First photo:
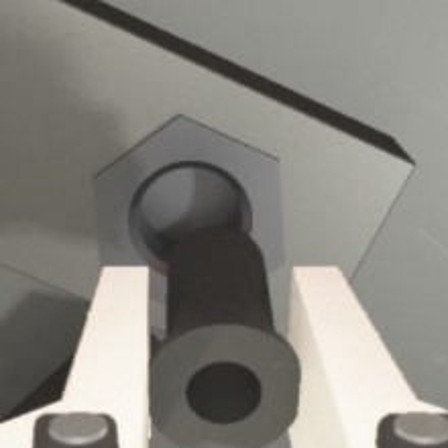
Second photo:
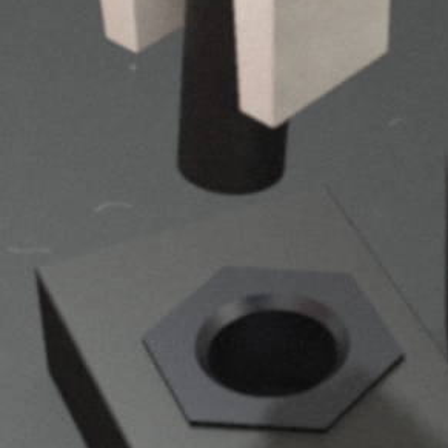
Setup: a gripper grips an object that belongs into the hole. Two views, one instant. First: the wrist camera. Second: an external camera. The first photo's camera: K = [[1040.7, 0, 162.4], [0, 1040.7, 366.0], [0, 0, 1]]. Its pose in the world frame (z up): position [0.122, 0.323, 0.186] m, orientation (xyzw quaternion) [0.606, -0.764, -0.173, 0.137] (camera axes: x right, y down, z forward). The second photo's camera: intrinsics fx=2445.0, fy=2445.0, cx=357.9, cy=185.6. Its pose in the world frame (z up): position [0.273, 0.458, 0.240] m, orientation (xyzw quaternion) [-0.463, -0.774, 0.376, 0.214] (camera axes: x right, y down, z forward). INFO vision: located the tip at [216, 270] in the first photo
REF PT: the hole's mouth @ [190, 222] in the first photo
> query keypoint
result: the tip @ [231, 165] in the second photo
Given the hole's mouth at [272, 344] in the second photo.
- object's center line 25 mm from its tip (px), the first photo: [222, 370]
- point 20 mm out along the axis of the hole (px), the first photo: [193, 263]
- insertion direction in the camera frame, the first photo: [0.00, -0.43, 0.90]
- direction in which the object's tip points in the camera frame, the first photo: [0.01, -0.55, 0.84]
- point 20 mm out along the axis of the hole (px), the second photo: [266, 228]
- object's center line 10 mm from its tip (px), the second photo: [235, 97]
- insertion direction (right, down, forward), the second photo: [0.02, 0.78, 0.63]
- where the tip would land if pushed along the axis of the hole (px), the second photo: [242, 345]
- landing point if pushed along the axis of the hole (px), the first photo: [207, 205]
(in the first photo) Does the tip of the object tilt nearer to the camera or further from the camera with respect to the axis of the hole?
nearer
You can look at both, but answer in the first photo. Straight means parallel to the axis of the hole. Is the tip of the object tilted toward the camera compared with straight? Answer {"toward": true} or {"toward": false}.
{"toward": true}
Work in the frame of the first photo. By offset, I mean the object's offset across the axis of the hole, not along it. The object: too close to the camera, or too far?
Too close
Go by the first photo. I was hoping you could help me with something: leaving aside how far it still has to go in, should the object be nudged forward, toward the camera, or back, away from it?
back
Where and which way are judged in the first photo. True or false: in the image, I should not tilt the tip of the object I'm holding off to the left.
False
